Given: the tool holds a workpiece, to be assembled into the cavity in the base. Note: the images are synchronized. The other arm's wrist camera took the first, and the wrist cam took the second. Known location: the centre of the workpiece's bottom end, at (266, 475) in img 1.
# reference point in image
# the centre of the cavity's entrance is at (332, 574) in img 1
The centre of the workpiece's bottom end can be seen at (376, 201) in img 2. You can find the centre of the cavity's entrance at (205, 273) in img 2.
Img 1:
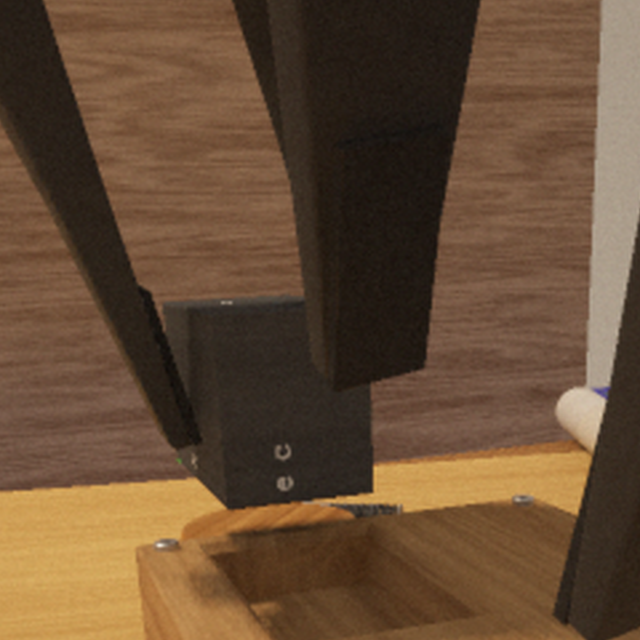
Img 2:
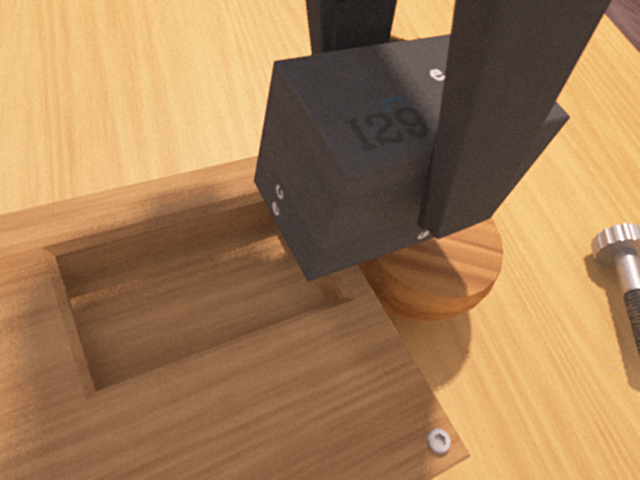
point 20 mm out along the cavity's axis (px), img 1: (327, 462)
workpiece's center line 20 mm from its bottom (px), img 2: (403, 144)
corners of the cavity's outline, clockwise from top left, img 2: (53, 251), (287, 189), (346, 294), (94, 388)
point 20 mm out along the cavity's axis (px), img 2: (208, 222)
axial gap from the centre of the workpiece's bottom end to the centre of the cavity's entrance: 9.3 mm
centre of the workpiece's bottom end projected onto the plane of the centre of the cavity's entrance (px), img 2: (365, 223)
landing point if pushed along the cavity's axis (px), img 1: (269, 518)

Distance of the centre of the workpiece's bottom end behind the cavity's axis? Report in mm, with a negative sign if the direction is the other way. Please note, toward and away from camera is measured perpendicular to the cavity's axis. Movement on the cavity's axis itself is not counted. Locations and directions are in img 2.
27.6

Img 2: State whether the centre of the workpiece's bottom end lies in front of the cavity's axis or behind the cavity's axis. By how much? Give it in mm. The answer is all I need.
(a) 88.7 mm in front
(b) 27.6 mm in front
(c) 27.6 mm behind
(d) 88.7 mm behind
c

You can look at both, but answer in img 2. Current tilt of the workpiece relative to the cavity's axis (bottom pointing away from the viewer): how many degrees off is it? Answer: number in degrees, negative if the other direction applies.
0.0
